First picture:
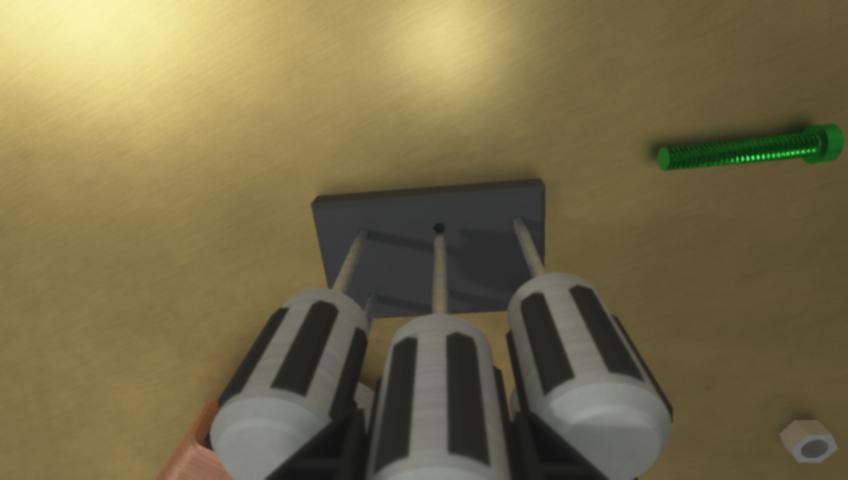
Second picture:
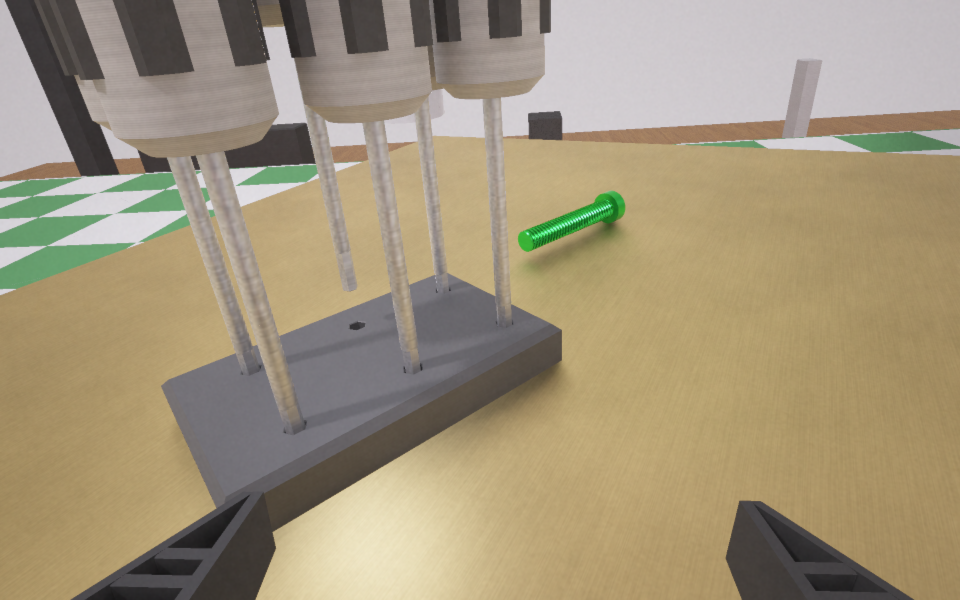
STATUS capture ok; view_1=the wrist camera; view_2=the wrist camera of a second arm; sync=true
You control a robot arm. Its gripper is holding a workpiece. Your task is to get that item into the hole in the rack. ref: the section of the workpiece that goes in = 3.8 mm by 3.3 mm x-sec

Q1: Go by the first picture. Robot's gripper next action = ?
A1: Turn the workpiece 5° anticlockwise, as seen from its rear end. Then slide it straight in.
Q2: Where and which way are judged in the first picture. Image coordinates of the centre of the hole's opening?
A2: (439, 228)
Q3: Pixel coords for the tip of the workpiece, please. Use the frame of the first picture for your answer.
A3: (440, 240)
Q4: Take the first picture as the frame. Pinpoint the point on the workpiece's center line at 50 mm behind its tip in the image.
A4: (439, 329)
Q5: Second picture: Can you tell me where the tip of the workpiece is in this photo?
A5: (350, 288)
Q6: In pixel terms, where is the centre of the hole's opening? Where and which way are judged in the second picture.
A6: (357, 325)
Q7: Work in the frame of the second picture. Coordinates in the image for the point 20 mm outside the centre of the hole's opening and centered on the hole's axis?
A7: (341, 252)
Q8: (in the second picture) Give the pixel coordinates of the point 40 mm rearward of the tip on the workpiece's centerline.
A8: (315, 117)
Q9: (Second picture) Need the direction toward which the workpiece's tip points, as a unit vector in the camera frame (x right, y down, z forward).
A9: [0.07, 0.89, 0.46]
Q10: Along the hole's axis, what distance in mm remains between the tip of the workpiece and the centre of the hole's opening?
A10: 10 mm
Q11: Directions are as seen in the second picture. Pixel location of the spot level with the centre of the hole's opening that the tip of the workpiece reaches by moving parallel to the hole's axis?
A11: (358, 325)
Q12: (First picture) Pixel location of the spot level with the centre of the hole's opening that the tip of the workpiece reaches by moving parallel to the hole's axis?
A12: (440, 228)
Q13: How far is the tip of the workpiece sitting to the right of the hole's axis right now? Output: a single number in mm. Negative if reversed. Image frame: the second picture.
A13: 0
